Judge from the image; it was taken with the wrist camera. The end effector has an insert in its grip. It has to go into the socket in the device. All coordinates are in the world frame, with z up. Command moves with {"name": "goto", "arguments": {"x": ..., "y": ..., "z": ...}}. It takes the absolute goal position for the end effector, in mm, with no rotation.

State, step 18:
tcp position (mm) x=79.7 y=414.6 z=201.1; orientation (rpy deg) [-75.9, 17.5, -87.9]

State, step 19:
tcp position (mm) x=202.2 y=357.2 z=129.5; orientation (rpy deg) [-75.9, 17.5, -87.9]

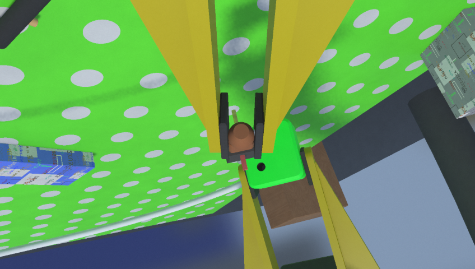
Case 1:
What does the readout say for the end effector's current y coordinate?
357.2

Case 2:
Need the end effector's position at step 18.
x=79.7 y=414.6 z=201.1
